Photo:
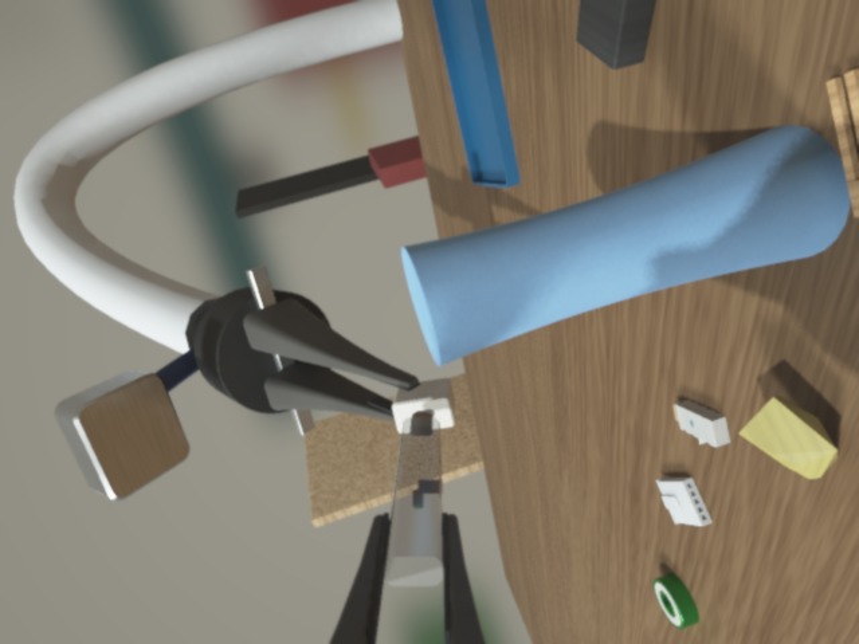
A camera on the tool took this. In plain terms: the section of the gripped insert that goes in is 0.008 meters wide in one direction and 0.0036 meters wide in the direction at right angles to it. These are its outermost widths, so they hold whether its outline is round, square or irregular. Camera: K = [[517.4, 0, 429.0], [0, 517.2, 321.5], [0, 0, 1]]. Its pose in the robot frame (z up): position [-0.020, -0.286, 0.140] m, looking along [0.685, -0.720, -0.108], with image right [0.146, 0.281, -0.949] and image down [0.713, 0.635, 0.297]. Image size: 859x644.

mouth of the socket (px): (424, 414)
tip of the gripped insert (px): (422, 416)
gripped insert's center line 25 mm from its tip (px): (420, 450)
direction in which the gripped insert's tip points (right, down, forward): [0.01, -0.26, 0.97]
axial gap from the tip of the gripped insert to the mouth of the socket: 5.5 mm
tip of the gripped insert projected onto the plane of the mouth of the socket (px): (423, 409)
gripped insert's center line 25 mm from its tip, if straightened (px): (415, 455)
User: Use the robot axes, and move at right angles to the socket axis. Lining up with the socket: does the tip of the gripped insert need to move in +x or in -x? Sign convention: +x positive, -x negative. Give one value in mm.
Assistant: 2.1
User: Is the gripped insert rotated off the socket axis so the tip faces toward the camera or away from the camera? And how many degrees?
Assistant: 4.7 degrees away
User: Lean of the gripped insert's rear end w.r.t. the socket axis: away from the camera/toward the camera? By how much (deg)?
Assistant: 4.7 degrees toward
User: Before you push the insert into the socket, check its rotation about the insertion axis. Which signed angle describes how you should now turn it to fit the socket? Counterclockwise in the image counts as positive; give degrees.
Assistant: +10.6°
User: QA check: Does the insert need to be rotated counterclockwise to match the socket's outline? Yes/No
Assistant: Yes
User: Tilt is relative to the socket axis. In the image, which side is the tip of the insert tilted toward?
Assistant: Left
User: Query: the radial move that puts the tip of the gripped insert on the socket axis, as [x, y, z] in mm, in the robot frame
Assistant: [2.1, 1.0, 0.2]
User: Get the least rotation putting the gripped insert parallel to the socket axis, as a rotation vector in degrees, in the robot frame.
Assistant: [3, 3, -3]
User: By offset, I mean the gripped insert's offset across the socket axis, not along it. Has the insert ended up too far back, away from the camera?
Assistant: No
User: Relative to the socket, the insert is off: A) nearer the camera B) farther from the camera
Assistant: A
